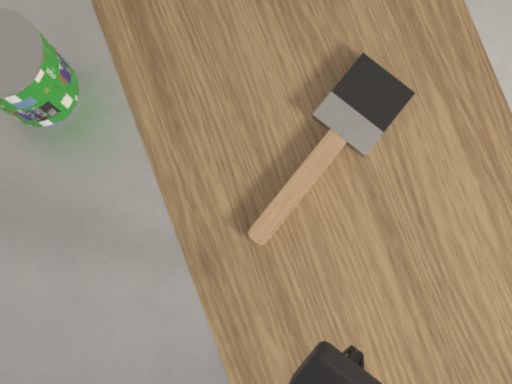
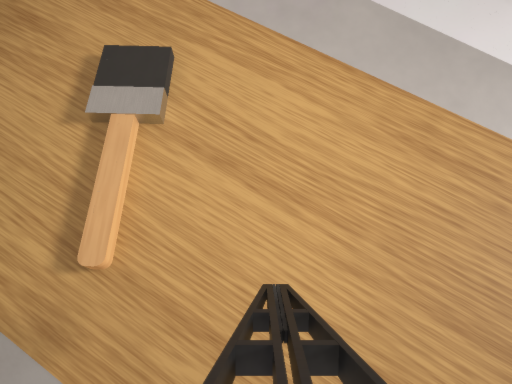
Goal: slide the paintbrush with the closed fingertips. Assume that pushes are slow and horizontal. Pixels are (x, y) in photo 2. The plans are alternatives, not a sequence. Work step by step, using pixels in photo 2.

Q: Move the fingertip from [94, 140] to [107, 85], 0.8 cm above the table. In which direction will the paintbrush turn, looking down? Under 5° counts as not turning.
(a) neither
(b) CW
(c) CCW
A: Center of mass: [125, 117]
Looking along the push, its line passes 1.9 cm left of the center of mass.
Pushing on the left turns it clockwise.
Answer: b

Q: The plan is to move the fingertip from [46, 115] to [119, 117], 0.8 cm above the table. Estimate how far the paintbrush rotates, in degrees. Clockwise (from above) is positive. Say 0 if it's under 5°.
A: Center of mass: [125, 117]
Looking along the push, its line passes 0.1 cm right of the center of mass.
That leaves almost no lever to turn it.
Answer: 0
